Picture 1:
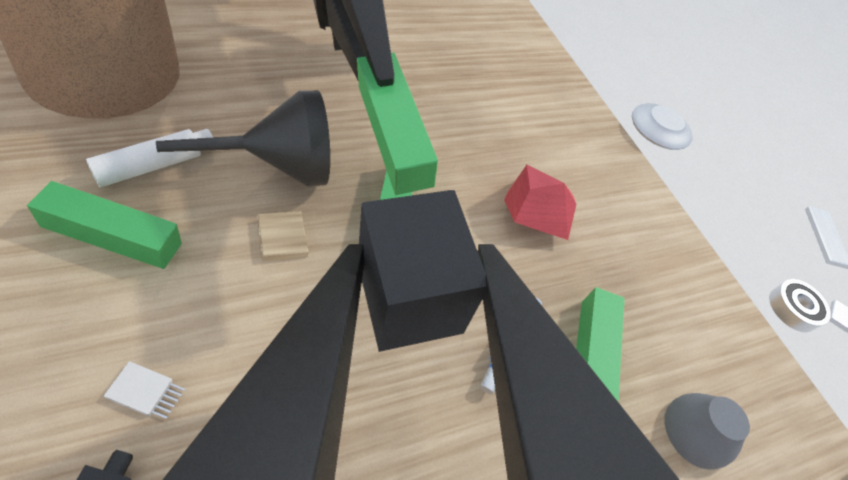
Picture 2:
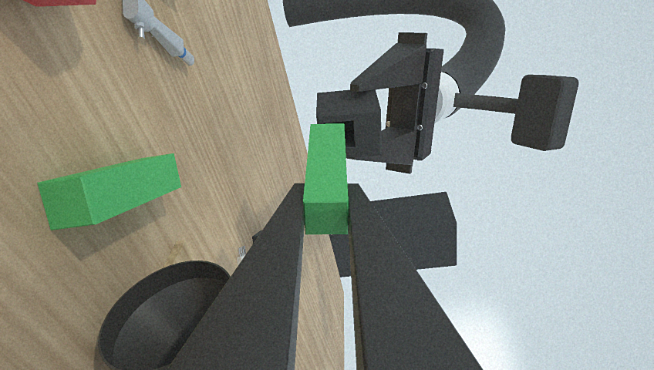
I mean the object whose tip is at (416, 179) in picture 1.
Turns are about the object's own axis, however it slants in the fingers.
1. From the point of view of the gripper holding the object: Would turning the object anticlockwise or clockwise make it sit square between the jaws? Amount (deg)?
Clockwise, 1 degree
